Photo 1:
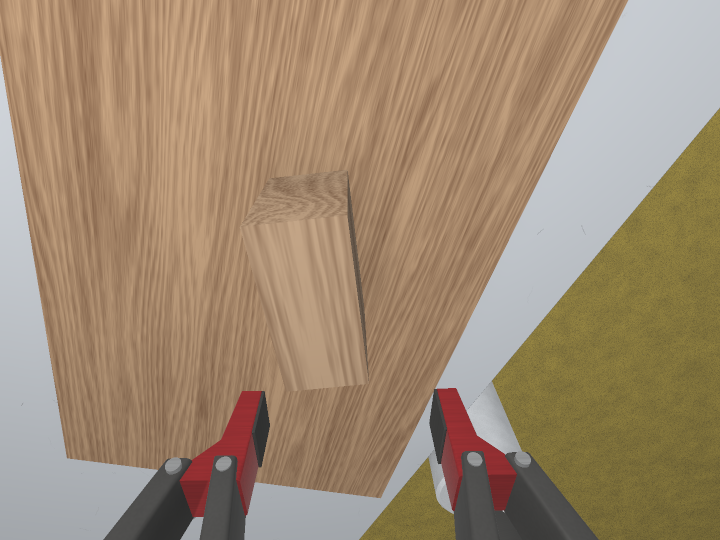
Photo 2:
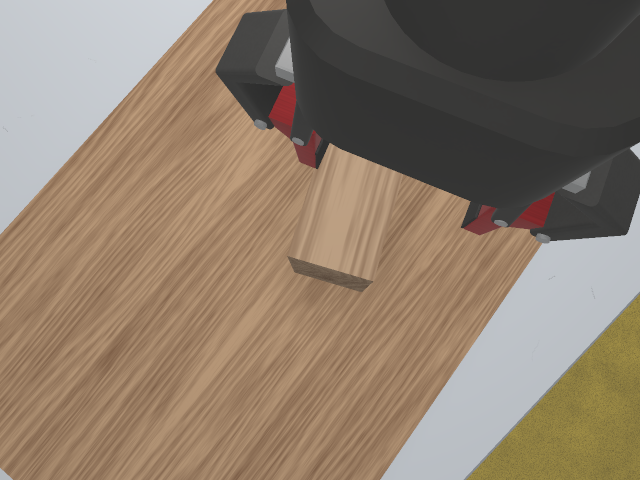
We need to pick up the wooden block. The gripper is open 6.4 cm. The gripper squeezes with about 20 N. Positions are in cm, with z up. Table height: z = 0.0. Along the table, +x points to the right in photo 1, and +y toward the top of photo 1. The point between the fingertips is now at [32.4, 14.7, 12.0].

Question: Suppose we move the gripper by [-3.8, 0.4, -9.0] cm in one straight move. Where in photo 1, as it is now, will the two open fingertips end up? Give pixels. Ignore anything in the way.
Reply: [229, 280] and [339, 279]

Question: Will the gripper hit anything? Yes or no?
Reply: Yes

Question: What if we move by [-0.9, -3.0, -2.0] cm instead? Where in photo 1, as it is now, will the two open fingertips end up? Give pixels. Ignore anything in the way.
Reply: [262, 418] and [398, 416]

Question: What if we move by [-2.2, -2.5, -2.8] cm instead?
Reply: [237, 399] and [370, 397]
